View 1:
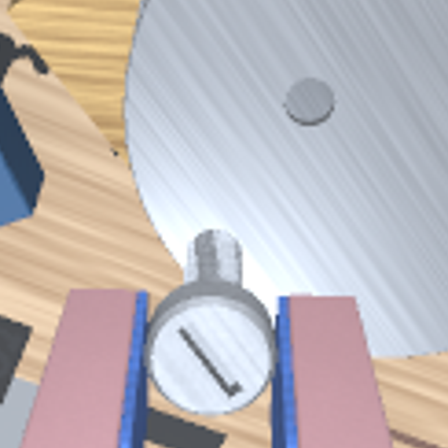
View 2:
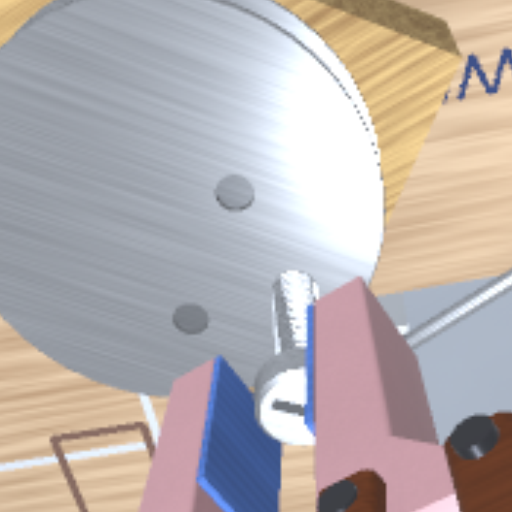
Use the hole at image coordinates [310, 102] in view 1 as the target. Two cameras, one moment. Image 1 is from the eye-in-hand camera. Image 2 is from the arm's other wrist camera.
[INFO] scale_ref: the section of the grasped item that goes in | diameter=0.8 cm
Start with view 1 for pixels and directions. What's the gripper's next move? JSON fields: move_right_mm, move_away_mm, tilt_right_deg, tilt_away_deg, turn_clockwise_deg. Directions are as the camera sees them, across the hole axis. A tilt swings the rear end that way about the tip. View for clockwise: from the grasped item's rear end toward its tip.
{"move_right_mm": 16.1, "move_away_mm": 3.0, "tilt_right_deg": -1, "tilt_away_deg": 7, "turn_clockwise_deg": 0}
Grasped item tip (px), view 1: [214, 255]
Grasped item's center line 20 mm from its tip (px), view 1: [212, 315]
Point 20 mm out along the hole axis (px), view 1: [316, 148]
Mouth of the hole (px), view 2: [235, 193]
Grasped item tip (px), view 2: [294, 289]
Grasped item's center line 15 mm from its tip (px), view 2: [299, 340]
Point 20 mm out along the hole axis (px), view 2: [228, 230]
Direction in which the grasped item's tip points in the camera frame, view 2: [-0.06, -0.65, 0.76]
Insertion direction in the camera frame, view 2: [0.01, -0.57, 0.82]
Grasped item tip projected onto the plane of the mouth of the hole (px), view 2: [298, 161]
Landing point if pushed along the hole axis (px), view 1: [218, 91]
